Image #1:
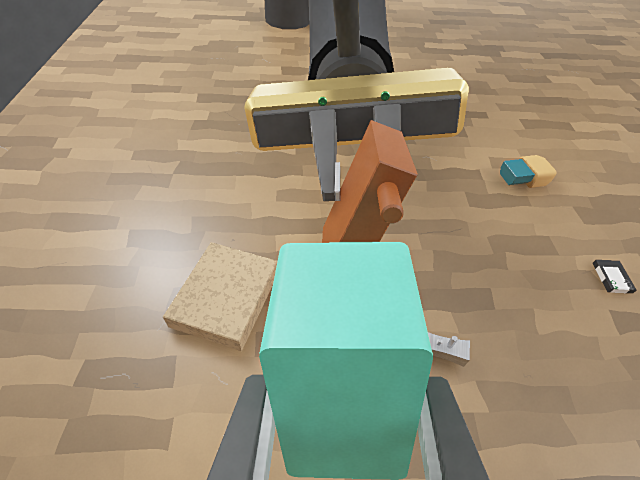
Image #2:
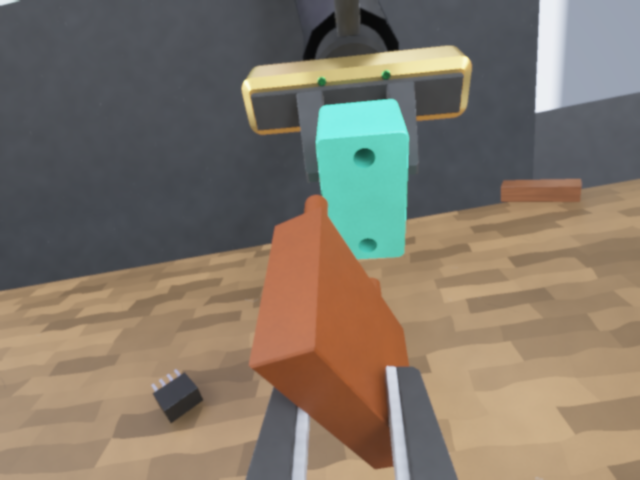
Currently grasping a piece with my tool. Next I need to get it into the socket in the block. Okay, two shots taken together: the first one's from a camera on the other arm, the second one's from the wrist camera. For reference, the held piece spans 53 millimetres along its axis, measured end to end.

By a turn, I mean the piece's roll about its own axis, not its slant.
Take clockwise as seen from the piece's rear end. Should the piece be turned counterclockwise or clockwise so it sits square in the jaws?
Clockwise
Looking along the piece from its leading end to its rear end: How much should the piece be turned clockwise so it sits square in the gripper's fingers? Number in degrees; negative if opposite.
-25
